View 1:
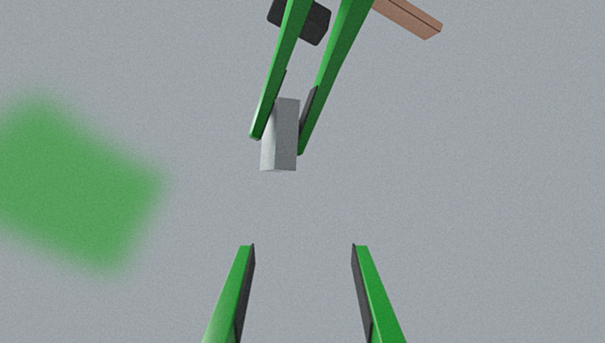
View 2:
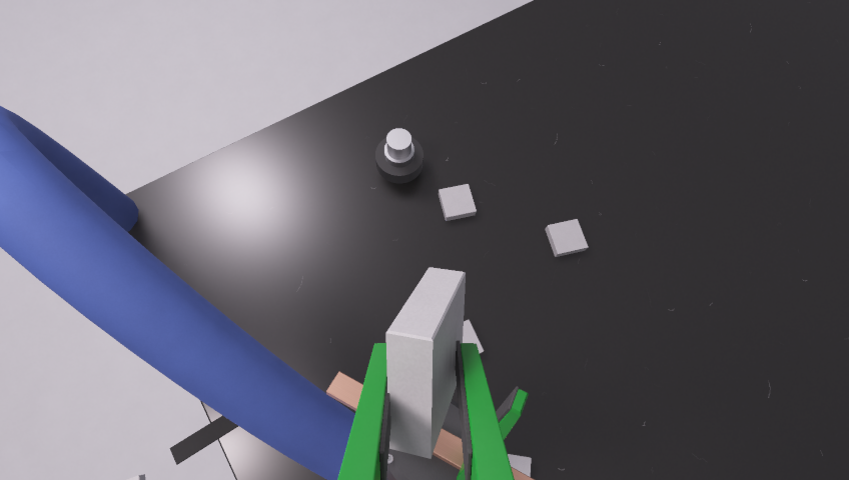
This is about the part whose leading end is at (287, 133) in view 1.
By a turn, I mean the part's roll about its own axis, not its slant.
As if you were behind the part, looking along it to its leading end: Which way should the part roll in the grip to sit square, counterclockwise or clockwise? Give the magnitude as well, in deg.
counterclockwise, 17 degrees
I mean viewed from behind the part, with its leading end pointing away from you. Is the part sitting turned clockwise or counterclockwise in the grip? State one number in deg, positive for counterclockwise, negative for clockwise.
-17
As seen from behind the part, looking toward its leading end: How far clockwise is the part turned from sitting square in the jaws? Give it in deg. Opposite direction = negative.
17
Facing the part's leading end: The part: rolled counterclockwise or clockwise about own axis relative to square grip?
counterclockwise
